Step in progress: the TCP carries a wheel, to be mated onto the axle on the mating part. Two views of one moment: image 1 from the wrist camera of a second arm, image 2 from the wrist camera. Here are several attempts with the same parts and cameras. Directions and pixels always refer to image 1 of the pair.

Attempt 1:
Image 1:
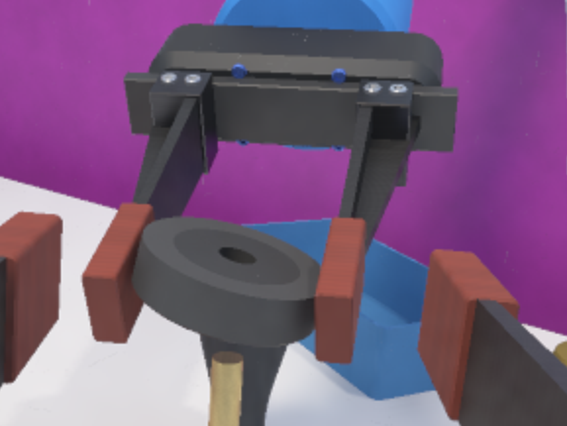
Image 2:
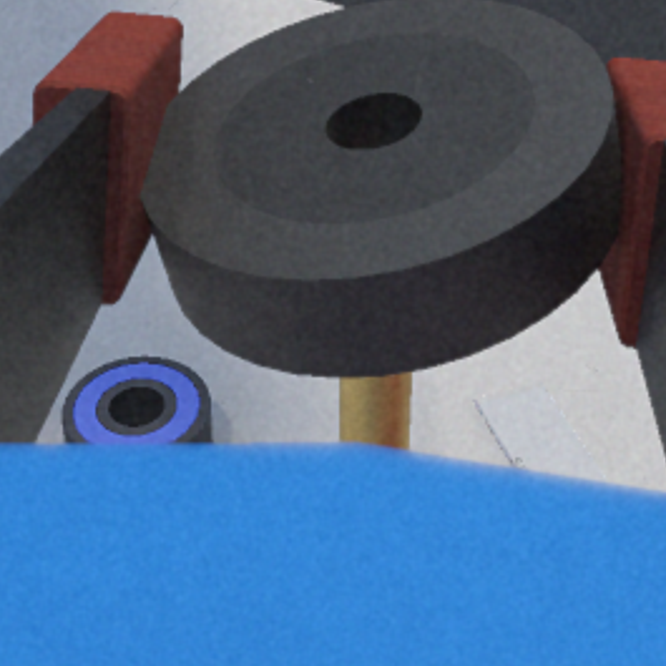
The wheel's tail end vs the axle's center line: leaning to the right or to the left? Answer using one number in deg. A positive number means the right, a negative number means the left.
+12

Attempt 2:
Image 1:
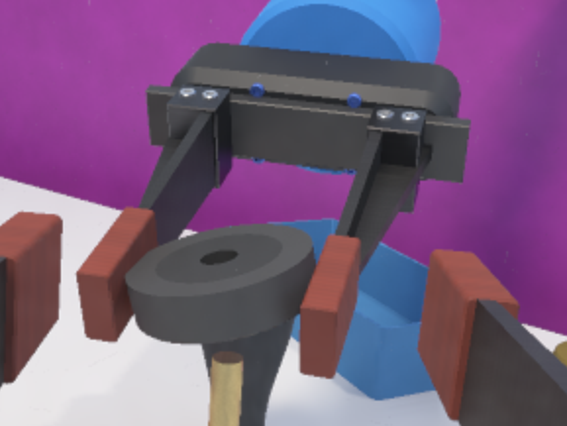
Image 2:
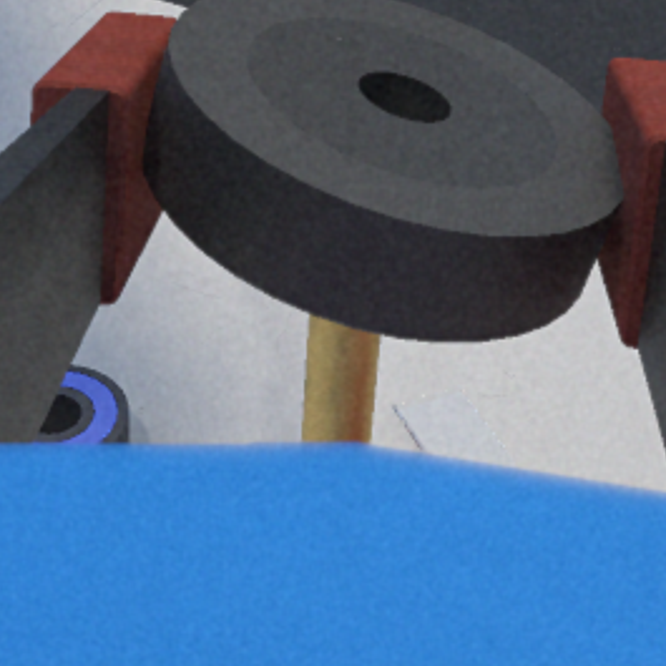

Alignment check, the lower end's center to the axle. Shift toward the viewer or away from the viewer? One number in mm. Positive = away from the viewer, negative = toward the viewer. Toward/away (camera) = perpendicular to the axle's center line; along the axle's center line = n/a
-3.0

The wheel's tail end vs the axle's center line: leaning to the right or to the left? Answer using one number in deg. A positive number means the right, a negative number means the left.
-14

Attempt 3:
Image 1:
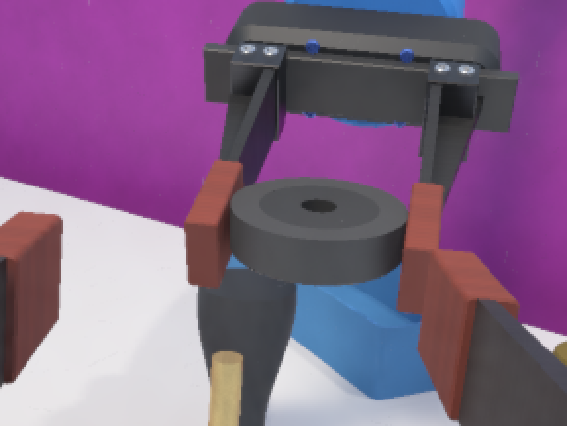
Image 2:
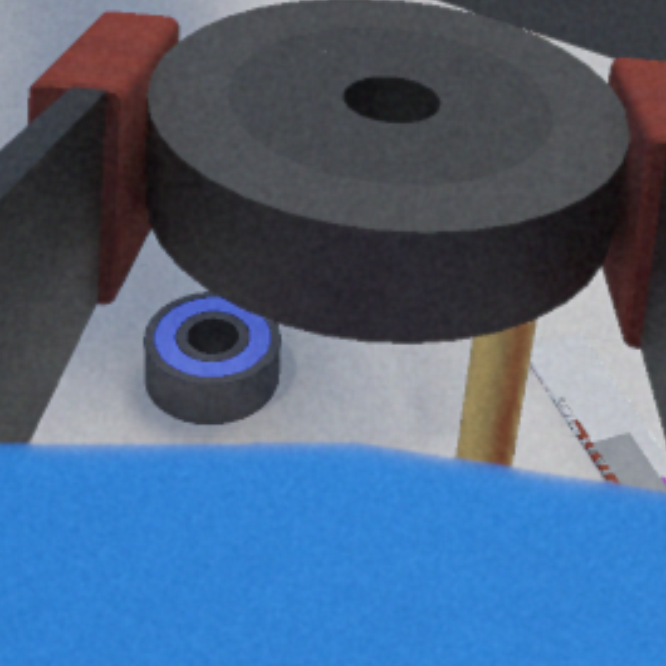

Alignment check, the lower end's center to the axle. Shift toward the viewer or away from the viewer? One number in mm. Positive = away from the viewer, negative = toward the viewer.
-23.8

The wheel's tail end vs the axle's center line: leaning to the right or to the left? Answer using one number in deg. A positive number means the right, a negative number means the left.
-1

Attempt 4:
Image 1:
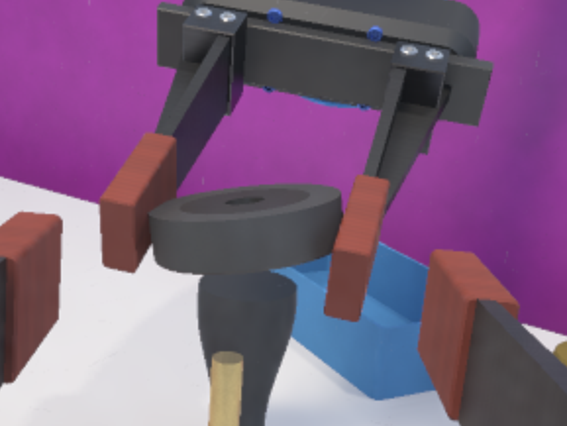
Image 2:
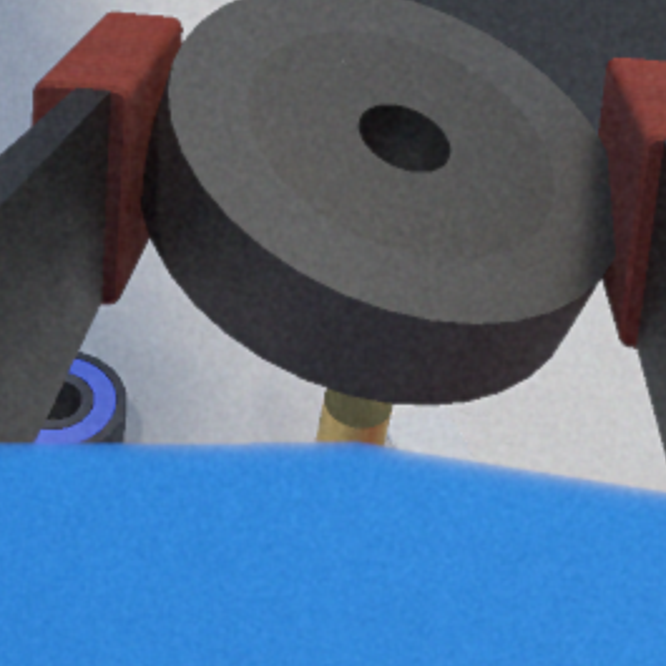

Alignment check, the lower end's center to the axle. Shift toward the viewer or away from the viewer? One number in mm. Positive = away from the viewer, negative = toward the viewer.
-1.8

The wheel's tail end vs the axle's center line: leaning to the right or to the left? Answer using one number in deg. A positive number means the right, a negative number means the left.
-10

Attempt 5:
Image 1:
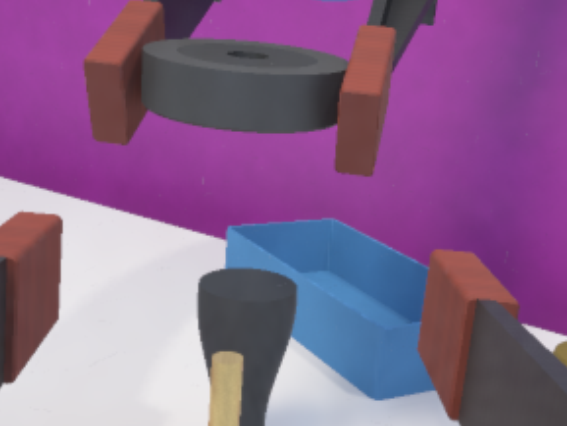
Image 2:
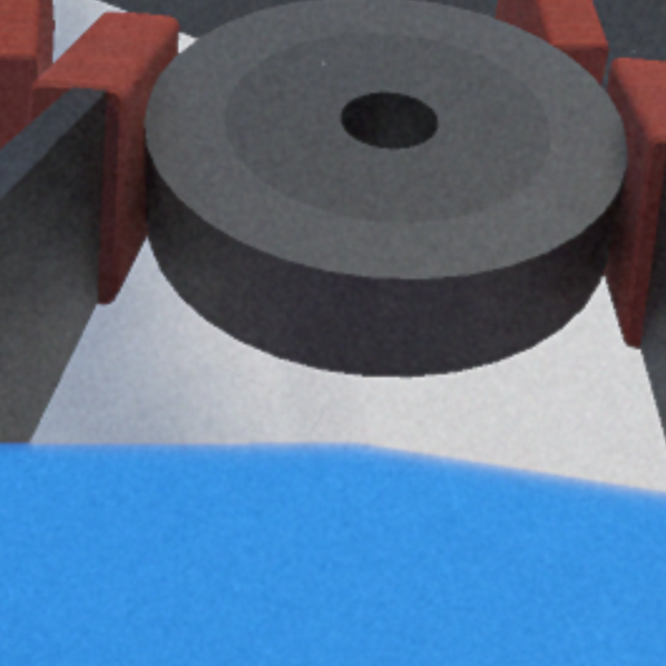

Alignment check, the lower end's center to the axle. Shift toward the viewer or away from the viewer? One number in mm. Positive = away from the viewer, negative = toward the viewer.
+1.6

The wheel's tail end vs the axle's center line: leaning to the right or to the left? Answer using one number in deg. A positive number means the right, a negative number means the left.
0

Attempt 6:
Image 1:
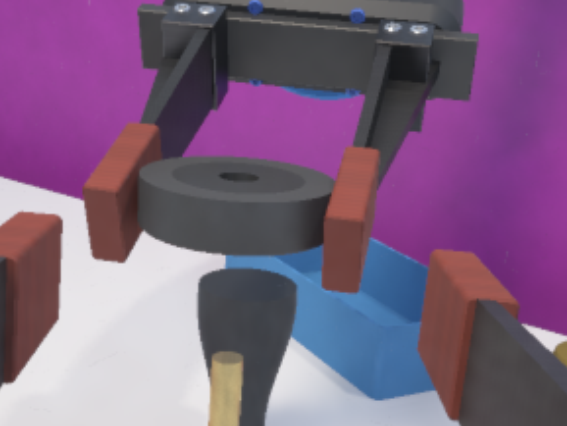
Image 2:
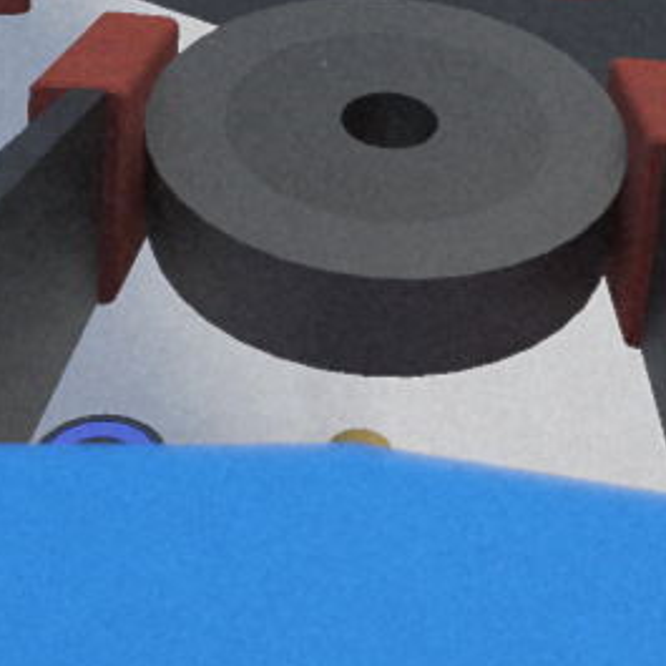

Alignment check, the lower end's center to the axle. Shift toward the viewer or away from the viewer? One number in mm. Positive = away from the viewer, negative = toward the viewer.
0.0

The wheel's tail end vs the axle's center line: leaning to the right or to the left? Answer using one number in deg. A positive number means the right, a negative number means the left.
0
